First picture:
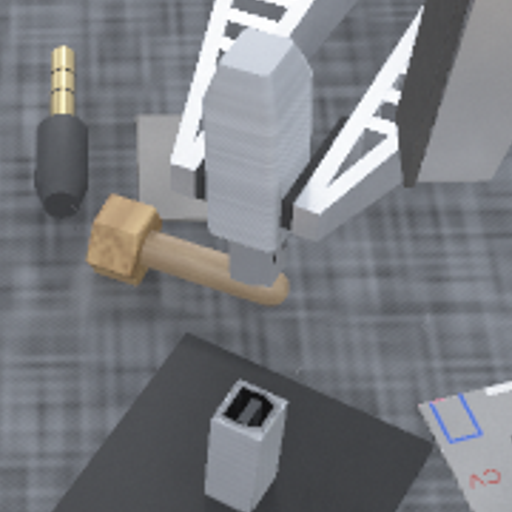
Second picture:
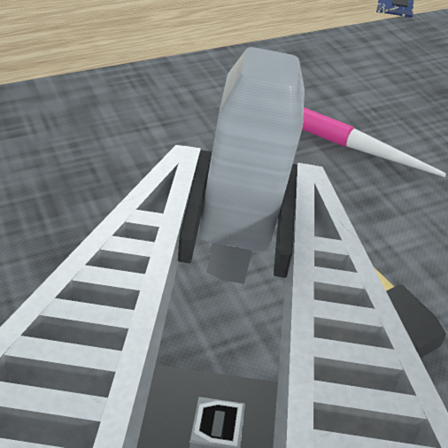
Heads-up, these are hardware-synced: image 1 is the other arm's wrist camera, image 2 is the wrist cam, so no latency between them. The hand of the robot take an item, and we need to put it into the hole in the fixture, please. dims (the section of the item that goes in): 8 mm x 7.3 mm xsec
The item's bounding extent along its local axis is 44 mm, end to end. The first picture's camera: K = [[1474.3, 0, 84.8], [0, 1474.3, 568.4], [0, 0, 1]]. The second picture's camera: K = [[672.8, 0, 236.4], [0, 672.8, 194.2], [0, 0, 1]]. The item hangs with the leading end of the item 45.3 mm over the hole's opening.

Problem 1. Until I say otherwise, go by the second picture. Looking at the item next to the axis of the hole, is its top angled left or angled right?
Right
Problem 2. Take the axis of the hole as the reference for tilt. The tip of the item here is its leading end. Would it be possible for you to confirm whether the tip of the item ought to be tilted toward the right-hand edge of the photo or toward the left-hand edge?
It ought to be tilted toward the right-hand edge.
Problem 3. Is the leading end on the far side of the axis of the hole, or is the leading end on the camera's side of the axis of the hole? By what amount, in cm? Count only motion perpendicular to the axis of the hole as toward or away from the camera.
Far side, 0.56 cm
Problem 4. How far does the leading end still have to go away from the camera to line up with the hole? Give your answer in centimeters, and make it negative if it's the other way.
-0.56
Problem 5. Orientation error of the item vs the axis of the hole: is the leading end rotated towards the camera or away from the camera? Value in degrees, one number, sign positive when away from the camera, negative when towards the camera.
0
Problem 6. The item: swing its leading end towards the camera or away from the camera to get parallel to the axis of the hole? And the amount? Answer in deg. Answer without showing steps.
0°
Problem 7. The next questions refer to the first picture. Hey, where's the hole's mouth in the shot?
[249, 408]
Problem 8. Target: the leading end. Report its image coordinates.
[259, 270]
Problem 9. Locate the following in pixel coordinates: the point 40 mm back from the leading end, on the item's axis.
[257, 75]
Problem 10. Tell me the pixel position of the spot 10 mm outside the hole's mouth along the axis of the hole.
[253, 377]
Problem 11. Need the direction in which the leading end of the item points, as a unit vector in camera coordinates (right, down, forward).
[0.11, 0.57, 0.82]
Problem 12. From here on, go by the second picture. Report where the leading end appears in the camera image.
[227, 266]
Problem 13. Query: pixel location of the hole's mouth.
[218, 421]
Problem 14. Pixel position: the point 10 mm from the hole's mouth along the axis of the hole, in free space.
[220, 396]
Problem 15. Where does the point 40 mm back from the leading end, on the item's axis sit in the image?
[265, 89]
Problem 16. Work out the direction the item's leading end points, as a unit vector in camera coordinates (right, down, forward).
[-0.16, 0.75, 0.64]
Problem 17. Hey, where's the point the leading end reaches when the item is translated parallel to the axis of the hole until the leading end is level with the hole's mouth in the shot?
[218, 400]
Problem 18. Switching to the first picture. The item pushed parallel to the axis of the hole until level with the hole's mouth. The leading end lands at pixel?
[240, 429]
